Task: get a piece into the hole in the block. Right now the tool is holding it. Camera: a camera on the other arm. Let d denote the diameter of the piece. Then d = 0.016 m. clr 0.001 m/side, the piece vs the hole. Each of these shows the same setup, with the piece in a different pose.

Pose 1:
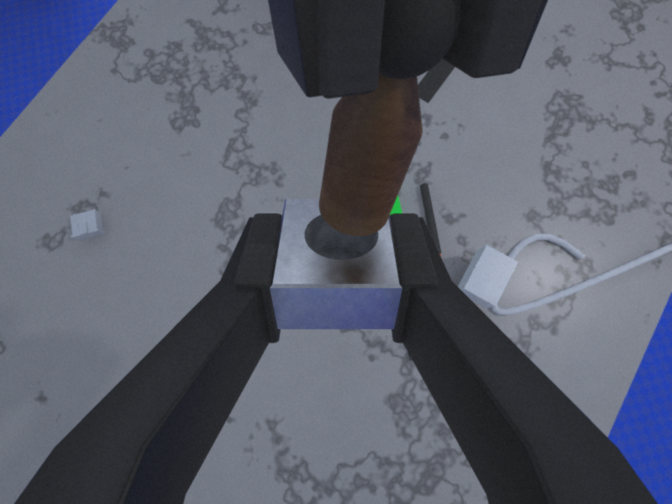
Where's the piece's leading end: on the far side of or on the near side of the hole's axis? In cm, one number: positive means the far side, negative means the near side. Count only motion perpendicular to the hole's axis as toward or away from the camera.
-0.09

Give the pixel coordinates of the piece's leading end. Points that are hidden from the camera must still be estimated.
(353, 208)

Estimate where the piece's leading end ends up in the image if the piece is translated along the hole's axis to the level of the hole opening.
(352, 236)

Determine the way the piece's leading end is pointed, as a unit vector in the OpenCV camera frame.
[-0.14, 0.56, 0.82]

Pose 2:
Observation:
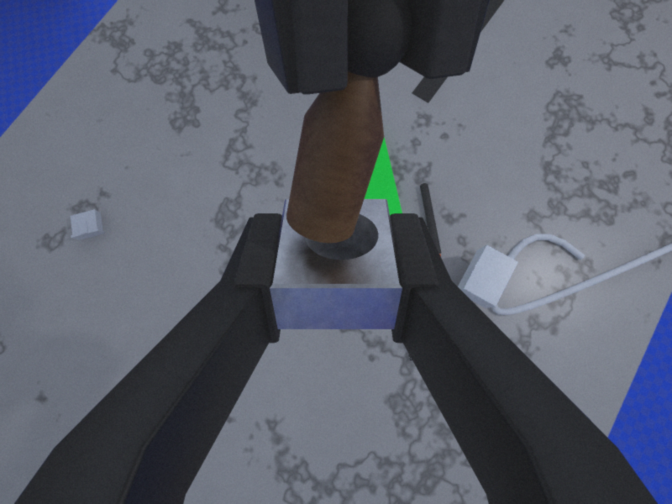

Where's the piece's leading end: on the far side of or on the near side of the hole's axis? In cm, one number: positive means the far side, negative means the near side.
-0.15

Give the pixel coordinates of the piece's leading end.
(320, 223)

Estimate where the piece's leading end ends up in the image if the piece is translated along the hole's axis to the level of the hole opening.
(320, 237)

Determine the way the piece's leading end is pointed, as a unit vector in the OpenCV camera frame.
[-0.23, 0.78, 0.59]

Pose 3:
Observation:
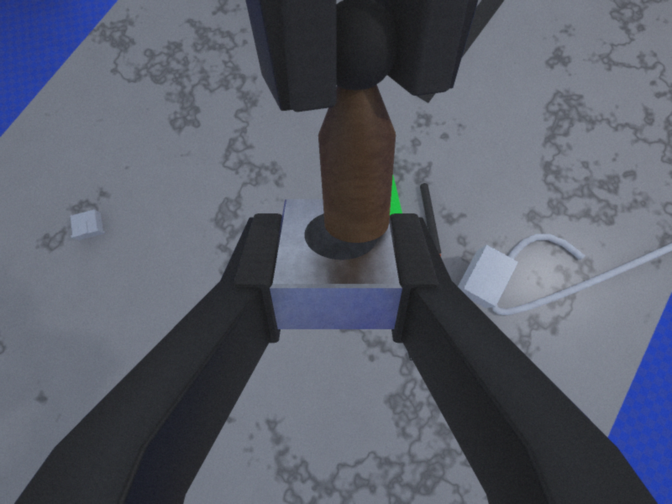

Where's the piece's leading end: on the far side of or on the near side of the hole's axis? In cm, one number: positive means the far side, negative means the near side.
0.33

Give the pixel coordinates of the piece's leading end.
(356, 223)

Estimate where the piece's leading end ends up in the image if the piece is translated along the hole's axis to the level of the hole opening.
(356, 225)

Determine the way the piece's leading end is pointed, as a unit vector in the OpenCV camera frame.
[0.04, 0.74, 0.67]

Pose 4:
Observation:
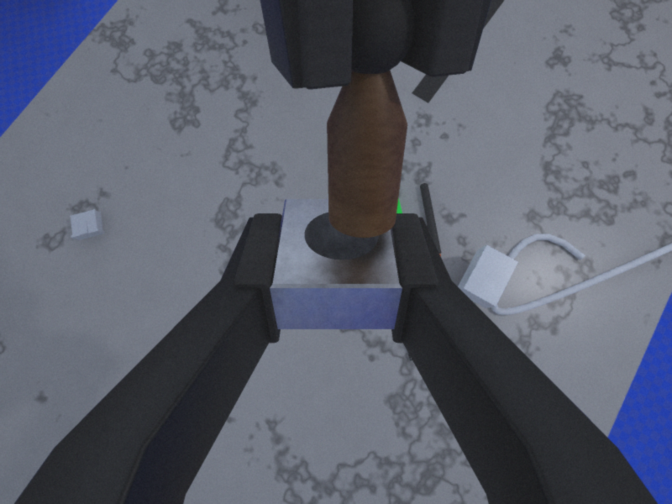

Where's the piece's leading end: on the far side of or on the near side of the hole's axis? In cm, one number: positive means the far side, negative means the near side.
0.18

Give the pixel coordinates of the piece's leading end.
(362, 218)

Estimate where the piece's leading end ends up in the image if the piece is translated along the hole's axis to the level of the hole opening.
(361, 229)

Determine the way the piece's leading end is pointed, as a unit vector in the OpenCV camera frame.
[0.00, 0.76, 0.65]

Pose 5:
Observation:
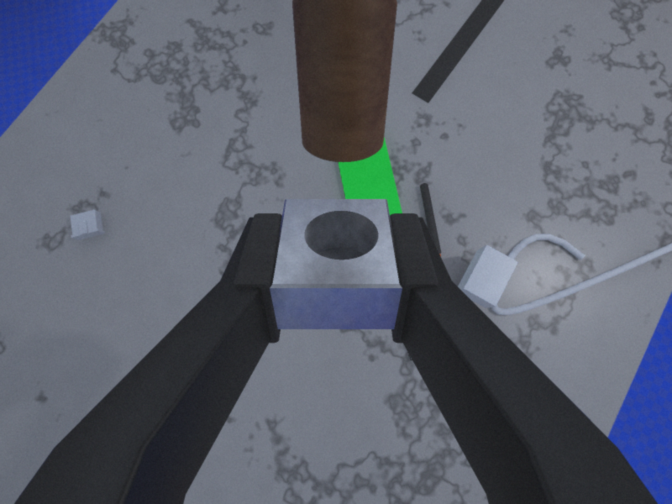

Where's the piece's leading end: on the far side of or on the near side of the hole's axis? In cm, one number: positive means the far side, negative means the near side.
0.00

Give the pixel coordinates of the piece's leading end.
(342, 142)

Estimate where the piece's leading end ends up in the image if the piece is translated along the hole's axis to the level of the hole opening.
(341, 233)

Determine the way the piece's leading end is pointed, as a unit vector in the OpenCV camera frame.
[0.00, 0.71, 0.70]

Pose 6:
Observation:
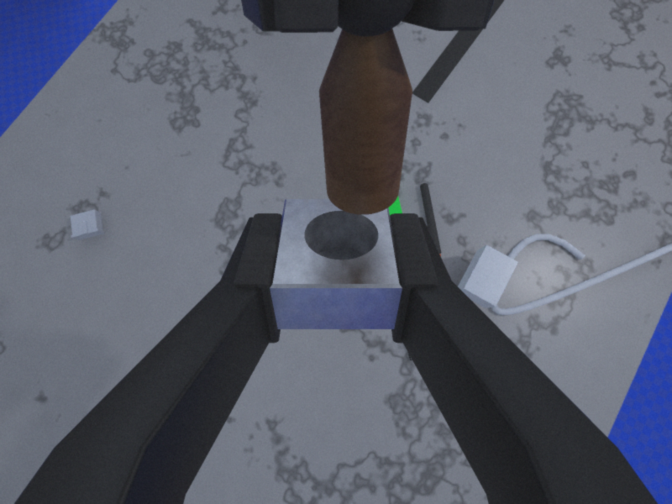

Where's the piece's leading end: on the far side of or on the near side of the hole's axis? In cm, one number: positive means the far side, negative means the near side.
0.12

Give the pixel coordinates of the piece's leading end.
(362, 190)

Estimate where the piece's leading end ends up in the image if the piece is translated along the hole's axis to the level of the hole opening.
(360, 230)

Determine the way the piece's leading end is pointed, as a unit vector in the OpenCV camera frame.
[0.04, 0.61, 0.79]

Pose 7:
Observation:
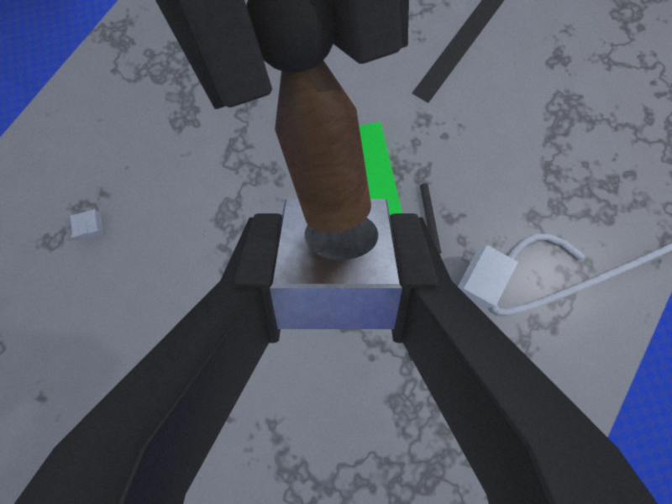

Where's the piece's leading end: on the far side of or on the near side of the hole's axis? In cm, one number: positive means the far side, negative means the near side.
0.15

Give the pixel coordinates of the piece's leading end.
(337, 210)

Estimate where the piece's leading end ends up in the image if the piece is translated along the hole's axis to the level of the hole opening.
(337, 229)

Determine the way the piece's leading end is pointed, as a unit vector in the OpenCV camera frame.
[0.19, 0.68, 0.71]
